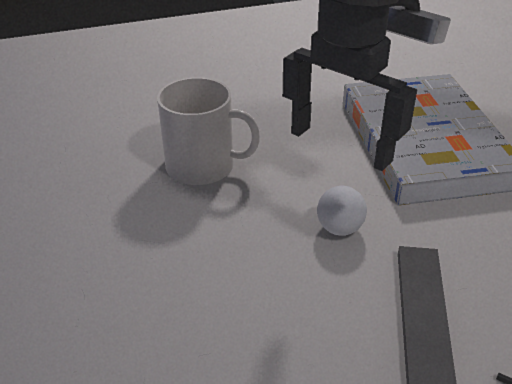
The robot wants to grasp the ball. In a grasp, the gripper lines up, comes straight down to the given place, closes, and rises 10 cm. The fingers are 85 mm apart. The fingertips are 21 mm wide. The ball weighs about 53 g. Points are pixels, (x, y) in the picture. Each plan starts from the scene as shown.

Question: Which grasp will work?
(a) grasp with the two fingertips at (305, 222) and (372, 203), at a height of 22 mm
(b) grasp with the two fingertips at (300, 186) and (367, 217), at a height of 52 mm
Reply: (a)
